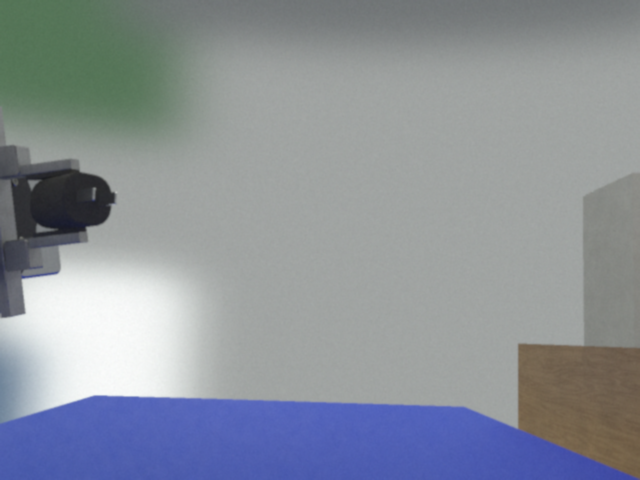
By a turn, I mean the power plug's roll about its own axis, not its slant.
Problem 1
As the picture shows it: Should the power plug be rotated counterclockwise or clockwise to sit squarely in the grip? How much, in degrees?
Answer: Counterclockwise, 11 deg
